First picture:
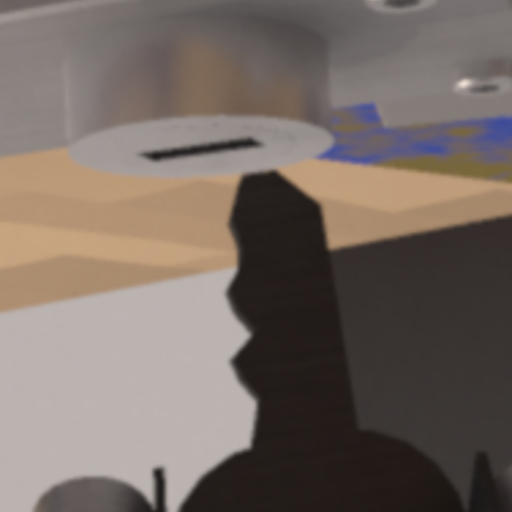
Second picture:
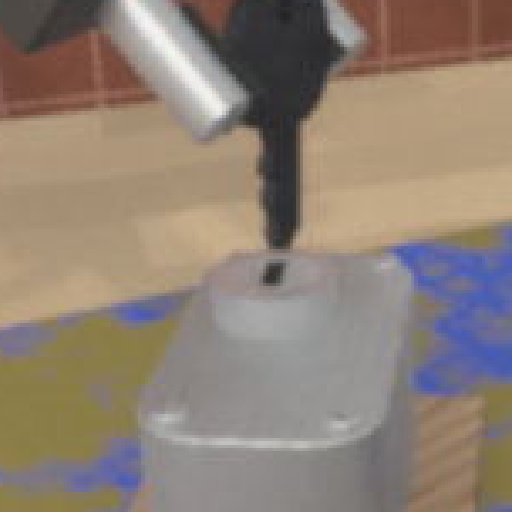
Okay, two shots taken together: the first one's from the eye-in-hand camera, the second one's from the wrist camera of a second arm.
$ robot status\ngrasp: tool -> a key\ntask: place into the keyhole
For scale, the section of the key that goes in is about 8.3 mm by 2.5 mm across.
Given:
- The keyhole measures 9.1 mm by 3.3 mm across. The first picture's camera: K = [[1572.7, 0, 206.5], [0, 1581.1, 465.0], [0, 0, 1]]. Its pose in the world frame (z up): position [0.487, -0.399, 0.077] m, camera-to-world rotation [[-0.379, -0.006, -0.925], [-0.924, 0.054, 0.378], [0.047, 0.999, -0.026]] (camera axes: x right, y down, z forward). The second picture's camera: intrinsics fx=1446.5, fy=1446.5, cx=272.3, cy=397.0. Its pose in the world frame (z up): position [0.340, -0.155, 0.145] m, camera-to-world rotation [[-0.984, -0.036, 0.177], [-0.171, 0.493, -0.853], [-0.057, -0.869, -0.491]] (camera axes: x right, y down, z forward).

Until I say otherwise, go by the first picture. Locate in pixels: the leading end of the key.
[256, 175]

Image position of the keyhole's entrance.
[200, 149]

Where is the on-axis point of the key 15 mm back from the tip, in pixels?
[290, 379]

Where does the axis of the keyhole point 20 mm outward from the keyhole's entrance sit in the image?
[213, 421]

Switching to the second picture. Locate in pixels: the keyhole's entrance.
[273, 273]

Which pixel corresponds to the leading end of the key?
[279, 248]

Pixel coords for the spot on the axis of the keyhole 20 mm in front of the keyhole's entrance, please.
[266, 150]

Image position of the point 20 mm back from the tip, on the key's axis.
[278, 121]

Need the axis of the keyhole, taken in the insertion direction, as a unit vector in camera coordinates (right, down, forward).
[0.06, 0.87, 0.49]

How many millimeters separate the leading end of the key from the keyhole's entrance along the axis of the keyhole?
2 mm

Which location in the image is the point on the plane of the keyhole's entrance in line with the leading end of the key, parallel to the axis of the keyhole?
[280, 262]

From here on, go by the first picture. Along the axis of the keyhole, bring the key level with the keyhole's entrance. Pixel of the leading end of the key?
[255, 142]

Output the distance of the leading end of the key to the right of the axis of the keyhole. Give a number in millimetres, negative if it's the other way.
4

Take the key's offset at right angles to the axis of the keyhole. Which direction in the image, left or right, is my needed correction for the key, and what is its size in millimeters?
Left, 4 mm

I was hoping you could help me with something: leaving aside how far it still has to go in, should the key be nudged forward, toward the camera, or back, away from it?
back

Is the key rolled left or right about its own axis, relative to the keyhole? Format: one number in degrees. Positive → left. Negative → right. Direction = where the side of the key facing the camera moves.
-28
